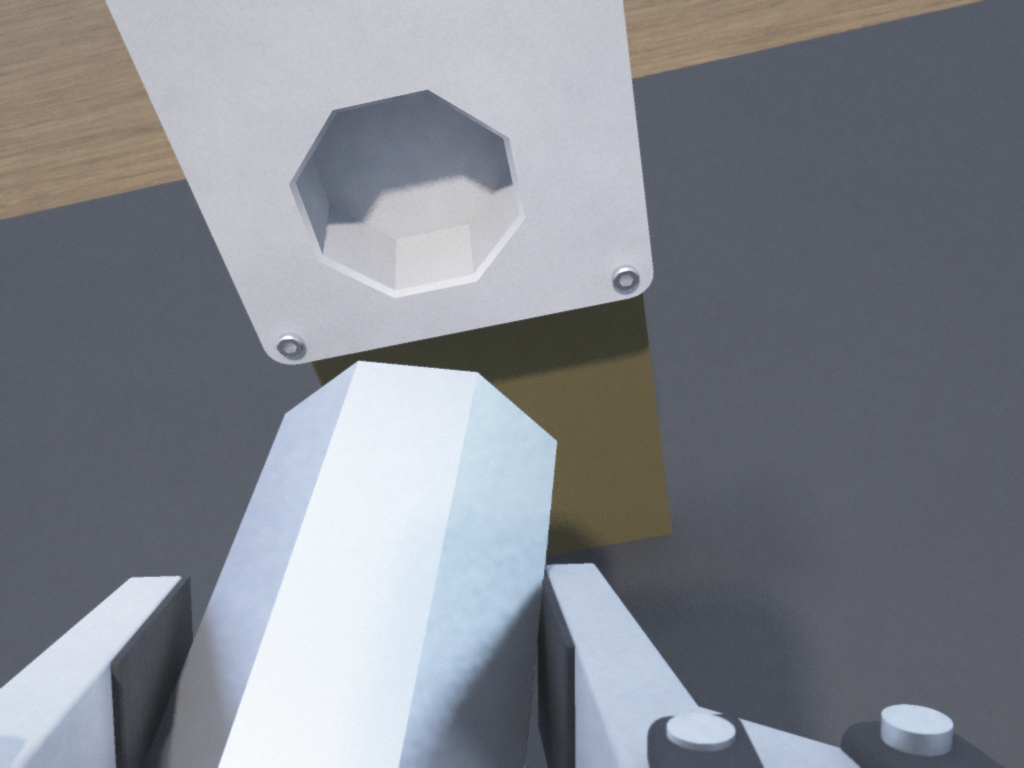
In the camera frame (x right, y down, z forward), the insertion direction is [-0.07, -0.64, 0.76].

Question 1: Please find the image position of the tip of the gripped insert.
(421, 466)

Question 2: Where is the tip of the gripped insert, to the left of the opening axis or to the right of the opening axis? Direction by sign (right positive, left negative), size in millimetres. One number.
1.7

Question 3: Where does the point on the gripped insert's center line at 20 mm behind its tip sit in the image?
(392, 587)

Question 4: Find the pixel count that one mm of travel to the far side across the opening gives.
4.9

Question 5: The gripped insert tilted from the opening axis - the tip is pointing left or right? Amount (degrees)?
10° right

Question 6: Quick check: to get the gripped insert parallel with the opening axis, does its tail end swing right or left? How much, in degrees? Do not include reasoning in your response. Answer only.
10° right

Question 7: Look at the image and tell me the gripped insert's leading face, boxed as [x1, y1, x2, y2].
[287, 362, 555, 553]

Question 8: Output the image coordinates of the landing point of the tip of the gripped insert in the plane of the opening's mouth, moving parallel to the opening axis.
(419, 231)

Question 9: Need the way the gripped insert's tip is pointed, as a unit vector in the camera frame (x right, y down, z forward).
[0.11, -0.66, 0.74]

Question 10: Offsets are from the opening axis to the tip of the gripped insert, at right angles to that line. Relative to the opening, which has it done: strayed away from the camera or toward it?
away

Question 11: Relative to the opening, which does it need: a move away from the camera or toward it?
toward

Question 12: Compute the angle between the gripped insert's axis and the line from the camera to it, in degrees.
48

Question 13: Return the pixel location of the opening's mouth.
(409, 201)

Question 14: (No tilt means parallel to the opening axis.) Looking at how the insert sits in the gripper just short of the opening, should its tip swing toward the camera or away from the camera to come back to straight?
Its tip should swing 2° away from the camera.

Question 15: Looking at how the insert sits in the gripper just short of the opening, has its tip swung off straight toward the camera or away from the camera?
Its tip has swung 2° toward the camera.

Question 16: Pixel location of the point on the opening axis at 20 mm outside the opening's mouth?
(409, 263)
